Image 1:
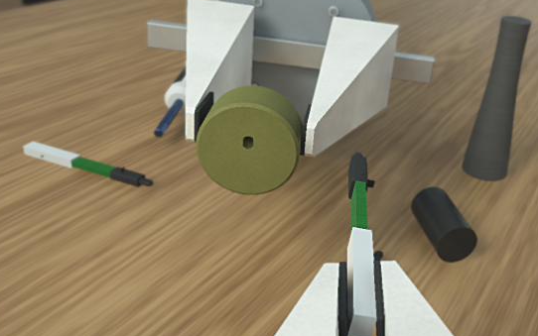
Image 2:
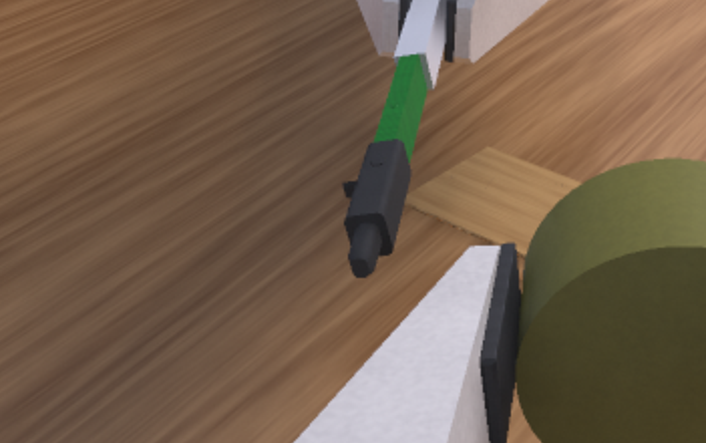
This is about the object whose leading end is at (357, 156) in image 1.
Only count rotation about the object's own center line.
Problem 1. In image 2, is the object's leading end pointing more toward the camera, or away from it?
toward
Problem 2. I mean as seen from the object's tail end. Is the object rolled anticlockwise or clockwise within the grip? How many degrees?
14° clockwise
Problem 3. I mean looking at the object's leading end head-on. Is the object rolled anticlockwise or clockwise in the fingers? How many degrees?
14° anticlockwise
